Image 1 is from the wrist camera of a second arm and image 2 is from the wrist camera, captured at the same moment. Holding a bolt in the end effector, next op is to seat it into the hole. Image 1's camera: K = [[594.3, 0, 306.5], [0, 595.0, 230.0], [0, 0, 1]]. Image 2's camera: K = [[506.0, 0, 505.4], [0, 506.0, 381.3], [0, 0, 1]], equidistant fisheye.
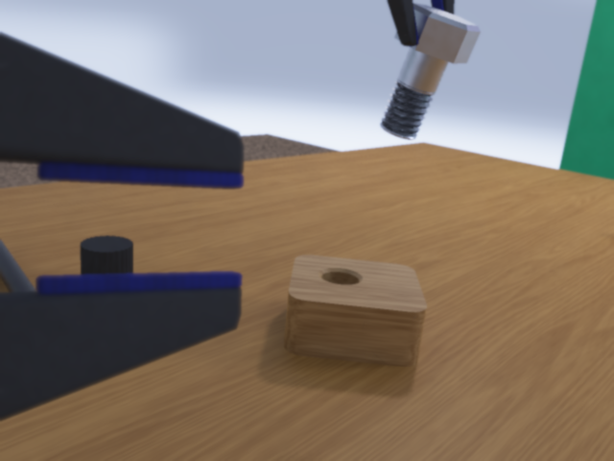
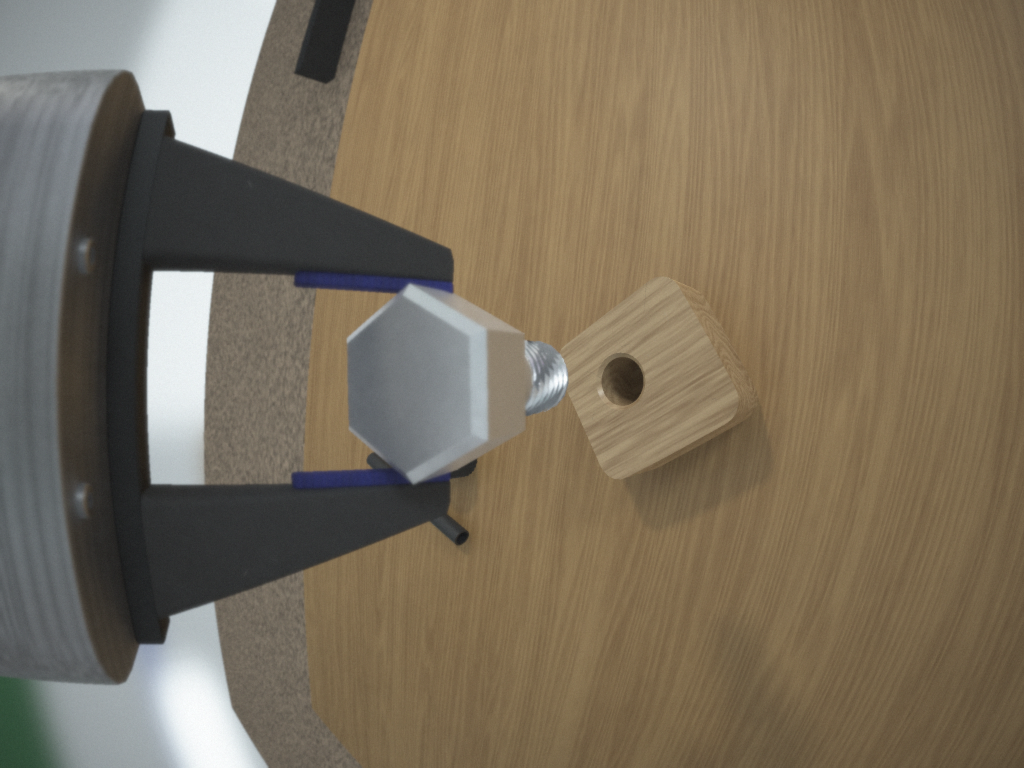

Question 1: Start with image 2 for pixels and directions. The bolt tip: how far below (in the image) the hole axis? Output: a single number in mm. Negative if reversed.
-1.0
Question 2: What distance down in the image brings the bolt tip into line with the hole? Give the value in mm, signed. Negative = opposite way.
1.0
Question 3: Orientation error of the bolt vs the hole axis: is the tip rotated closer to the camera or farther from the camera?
Farther
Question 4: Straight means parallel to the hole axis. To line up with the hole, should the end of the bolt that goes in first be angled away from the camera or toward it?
toward
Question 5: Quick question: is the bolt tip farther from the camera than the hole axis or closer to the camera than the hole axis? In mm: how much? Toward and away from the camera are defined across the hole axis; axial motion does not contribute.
Closer, 21.6 mm
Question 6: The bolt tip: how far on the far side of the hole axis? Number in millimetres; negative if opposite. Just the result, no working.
-21.6
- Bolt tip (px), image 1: (397, 131)
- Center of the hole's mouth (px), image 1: (340, 276)
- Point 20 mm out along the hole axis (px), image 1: (344, 241)
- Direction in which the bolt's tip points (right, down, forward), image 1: [-0.30, 0.84, 0.45]
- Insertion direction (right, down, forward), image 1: [-0.09, 0.95, 0.30]
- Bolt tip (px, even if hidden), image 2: (536, 377)
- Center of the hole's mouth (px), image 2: (620, 381)
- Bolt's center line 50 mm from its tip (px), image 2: (429, 383)
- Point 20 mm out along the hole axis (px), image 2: (595, 381)
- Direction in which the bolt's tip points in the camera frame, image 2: [0.45, -0.03, 0.89]
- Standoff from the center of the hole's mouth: 83.0 mm
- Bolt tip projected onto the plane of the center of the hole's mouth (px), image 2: (665, 379)
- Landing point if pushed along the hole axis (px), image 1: (376, 286)
